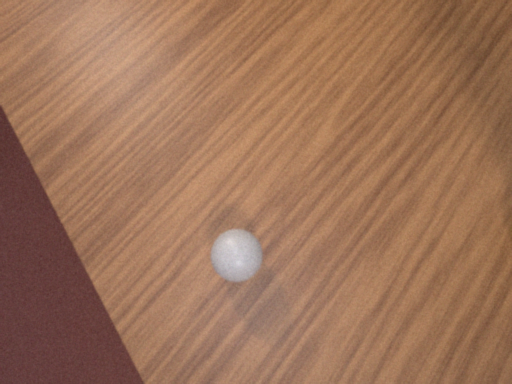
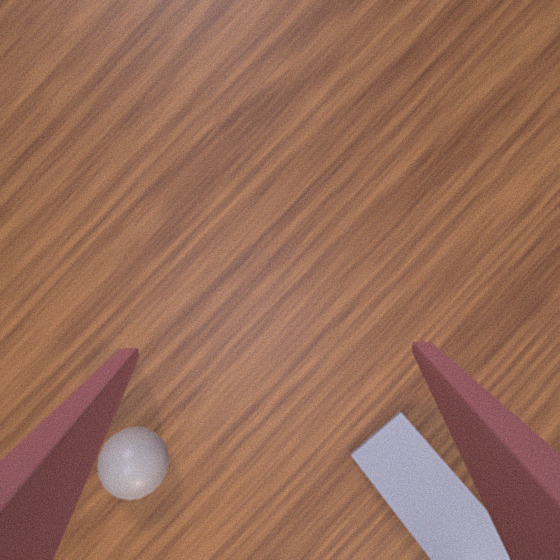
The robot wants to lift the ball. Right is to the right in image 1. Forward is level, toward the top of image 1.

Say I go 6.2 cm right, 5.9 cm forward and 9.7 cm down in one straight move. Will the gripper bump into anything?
No.
